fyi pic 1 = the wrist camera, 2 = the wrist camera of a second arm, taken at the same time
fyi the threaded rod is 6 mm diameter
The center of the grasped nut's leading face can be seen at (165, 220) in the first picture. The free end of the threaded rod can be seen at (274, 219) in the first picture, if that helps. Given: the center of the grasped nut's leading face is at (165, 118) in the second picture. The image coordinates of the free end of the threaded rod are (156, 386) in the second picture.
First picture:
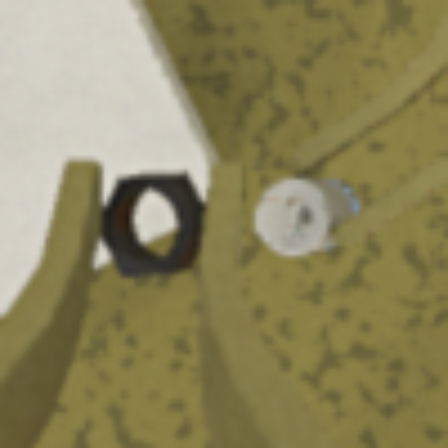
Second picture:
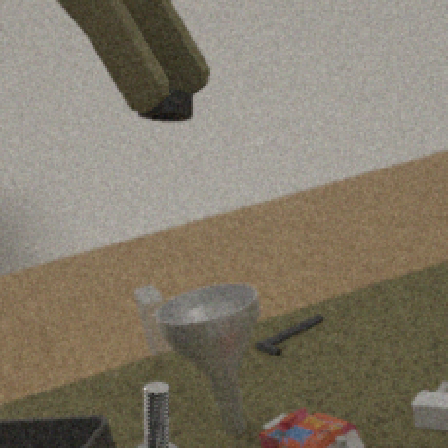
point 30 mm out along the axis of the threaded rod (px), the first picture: (233, 223)
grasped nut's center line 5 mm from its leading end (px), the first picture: (145, 226)
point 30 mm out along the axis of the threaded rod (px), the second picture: (156, 259)
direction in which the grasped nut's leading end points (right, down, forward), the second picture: [-0.05, 1.00, 0.06]
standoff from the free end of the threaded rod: 5.97 cm
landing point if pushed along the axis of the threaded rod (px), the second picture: (164, 385)
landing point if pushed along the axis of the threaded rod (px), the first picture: (263, 211)
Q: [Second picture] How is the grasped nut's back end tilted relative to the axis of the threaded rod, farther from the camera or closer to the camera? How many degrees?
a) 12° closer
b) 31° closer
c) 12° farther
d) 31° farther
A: c
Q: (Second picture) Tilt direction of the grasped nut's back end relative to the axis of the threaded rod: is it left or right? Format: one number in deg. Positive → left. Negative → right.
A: -2
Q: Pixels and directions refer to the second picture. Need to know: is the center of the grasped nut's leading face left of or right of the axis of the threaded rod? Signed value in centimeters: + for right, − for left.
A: 0.17
